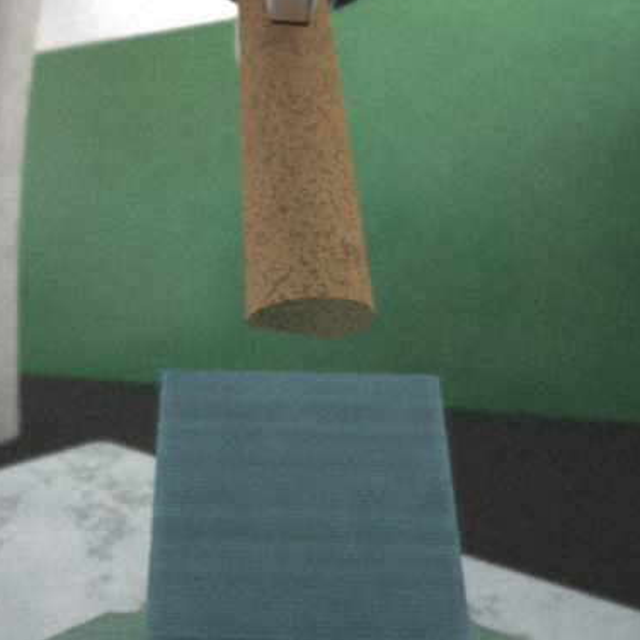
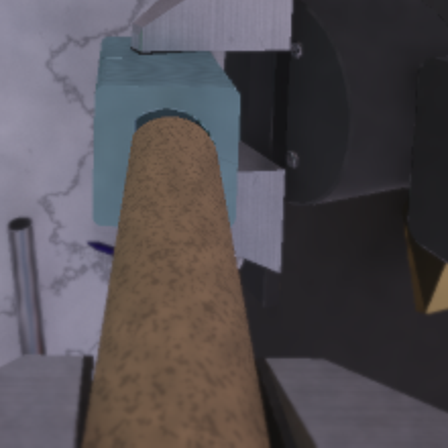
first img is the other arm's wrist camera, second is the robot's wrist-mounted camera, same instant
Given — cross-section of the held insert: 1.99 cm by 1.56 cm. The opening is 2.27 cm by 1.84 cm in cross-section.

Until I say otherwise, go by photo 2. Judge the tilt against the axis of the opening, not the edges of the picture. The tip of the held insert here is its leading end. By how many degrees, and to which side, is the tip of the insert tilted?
6° to the right
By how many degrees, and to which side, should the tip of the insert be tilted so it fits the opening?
6° to the left
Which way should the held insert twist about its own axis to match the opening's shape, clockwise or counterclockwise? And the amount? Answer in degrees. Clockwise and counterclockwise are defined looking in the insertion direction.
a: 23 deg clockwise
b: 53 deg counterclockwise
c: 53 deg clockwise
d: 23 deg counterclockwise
a
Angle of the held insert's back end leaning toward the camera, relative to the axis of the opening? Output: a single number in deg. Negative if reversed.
-1
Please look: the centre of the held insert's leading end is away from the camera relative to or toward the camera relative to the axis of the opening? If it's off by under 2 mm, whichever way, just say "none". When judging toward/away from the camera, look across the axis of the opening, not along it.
Toward
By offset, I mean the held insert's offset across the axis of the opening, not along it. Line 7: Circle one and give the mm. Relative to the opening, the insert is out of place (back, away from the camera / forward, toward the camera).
Forward, toward the camera, 4 mm
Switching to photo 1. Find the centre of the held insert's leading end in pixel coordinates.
[309, 321]
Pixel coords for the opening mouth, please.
[287, 390]
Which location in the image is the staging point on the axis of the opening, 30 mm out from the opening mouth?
[284, 212]
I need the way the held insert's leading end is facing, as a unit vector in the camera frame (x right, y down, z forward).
[0.02, 0.90, -0.44]
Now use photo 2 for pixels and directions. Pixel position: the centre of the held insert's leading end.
[171, 161]
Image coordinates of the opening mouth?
[165, 157]
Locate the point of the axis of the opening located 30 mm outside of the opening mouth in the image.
[179, 225]
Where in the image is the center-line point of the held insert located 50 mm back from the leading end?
[171, 336]
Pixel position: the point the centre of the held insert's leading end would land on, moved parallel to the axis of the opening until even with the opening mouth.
[166, 142]
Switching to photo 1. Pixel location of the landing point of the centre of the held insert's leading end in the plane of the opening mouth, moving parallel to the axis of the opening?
[312, 391]
